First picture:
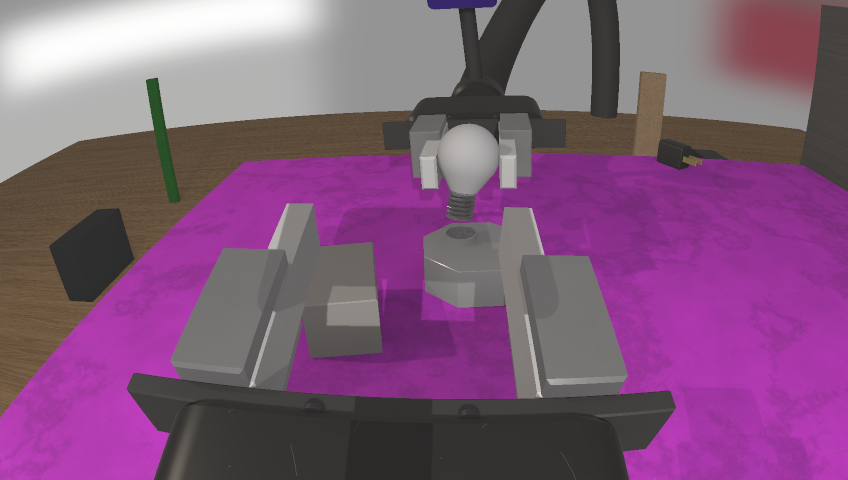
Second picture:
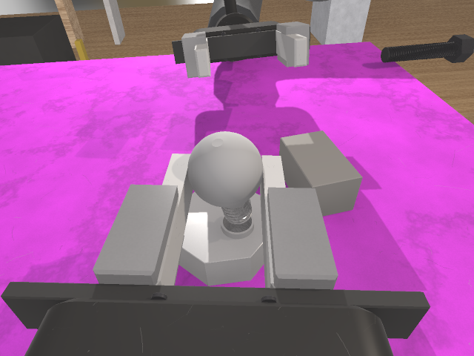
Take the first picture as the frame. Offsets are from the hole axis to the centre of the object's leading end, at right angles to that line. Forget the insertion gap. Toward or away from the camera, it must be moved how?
Toward the camera
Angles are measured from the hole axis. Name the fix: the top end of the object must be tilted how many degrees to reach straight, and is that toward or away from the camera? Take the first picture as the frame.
9 degrees toward the camera
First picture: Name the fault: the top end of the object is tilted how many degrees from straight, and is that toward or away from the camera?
9 degrees away from the camera
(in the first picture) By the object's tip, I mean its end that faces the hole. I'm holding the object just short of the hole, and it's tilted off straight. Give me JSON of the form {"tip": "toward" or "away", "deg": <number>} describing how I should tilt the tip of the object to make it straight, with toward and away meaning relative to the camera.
{"tip": "away", "deg": 9}
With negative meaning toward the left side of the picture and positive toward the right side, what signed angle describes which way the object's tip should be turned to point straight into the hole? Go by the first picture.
+8°
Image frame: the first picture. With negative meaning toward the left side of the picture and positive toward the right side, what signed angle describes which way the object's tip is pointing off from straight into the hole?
-8°
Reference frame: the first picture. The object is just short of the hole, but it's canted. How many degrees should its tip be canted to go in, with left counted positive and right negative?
-8°
